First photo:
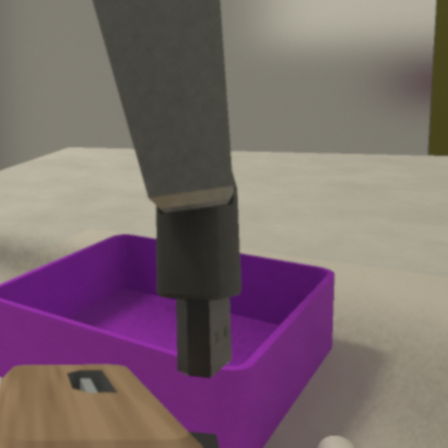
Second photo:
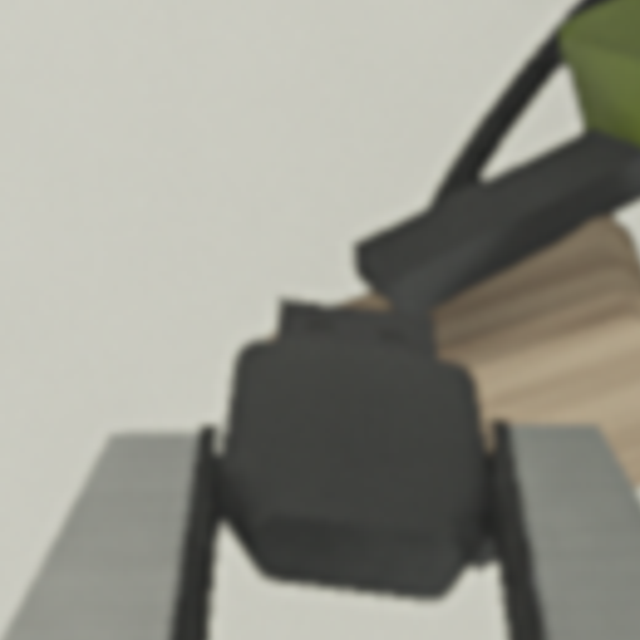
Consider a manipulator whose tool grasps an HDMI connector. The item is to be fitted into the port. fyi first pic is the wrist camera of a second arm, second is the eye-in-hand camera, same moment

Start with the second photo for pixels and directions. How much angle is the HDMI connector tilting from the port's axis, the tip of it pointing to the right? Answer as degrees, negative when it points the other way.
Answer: 0

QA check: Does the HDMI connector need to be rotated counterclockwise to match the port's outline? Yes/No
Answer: Yes

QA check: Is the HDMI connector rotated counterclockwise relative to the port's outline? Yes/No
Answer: No

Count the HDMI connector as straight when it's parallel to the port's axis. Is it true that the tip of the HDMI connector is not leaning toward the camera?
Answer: Yes

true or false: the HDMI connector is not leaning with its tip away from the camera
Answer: false

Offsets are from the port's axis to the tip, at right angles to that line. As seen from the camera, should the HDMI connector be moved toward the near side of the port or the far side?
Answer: far

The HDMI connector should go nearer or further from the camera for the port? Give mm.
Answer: Further, 14.1 mm.
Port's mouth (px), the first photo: (89, 380)
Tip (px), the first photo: (204, 367)
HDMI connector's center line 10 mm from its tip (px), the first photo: (202, 287)
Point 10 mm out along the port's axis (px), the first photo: (87, 299)
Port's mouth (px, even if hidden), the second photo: (405, 458)
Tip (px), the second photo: (352, 328)
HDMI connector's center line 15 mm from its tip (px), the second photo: (354, 430)
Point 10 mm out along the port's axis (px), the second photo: (410, 535)
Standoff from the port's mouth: 1.5 mm
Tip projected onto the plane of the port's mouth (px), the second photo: (352, 318)
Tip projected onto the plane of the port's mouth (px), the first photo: (204, 380)
